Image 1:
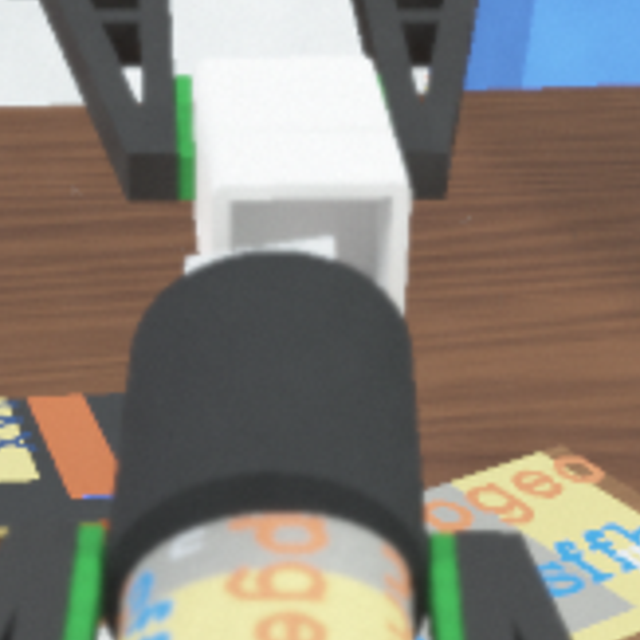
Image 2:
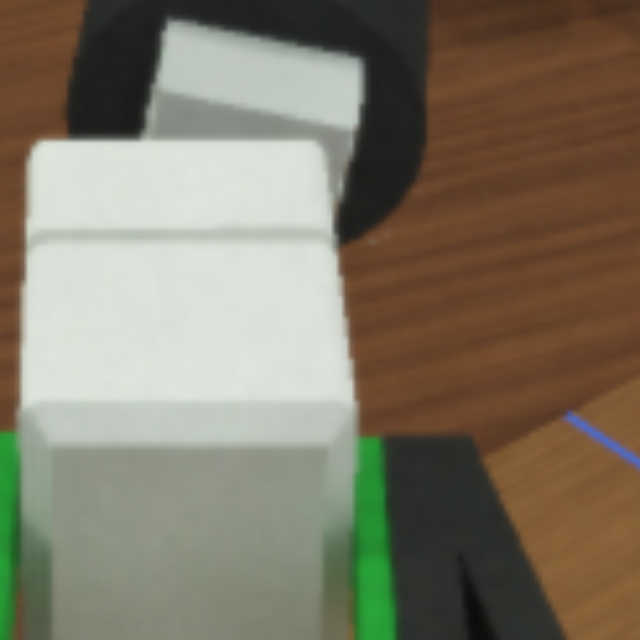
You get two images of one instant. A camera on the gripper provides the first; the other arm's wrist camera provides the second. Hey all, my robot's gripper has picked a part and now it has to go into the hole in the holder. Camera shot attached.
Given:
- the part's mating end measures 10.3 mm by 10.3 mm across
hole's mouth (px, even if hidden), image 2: (176, 266)
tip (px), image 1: (272, 308)
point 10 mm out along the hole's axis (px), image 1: (323, 339)
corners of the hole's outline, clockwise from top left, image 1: (229, 200), (393, 197), (385, 339), (227, 343)
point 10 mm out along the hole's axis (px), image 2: (172, 166)
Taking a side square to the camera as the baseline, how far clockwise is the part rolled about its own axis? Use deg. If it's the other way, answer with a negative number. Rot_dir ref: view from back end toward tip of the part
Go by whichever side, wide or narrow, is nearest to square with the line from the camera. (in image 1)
-10.4
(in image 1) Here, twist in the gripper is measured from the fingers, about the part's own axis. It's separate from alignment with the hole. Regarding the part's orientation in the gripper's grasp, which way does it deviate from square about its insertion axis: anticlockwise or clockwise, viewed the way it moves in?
Anticlockwise
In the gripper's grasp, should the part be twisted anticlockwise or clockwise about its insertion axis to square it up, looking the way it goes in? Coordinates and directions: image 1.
Clockwise
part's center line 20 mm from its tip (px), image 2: (258, 17)
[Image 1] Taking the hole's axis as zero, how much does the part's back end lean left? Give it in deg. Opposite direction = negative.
5.3
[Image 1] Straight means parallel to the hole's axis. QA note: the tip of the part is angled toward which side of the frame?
Right
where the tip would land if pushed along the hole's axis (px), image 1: (264, 266)
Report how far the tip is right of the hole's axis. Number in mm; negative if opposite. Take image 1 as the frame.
-3
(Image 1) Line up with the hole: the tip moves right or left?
right
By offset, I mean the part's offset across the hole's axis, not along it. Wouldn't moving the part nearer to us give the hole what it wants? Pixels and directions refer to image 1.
No
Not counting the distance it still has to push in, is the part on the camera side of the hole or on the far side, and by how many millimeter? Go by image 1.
On the camera side, 1 mm.
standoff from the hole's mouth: 6 mm
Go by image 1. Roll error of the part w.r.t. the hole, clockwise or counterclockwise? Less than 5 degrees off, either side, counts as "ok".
counterclockwise
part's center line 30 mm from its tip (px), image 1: (266, 552)
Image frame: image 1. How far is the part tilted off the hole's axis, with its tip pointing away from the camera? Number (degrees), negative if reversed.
1.0
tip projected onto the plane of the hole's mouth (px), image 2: (242, 257)
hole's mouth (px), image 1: (309, 271)
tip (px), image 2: (237, 193)
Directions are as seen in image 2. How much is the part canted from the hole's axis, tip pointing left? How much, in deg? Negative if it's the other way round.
5.4
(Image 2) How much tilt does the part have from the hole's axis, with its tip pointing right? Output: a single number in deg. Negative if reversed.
-5.4
